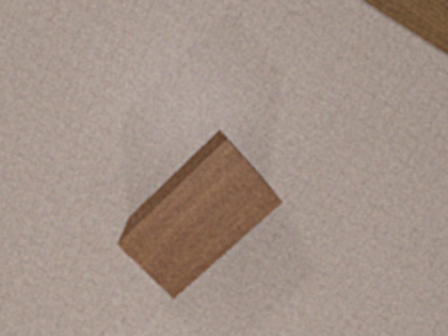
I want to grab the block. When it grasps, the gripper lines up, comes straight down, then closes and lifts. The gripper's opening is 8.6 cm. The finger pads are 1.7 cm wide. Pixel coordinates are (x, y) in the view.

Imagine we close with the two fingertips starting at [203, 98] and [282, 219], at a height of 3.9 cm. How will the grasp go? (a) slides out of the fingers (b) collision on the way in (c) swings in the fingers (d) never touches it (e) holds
e
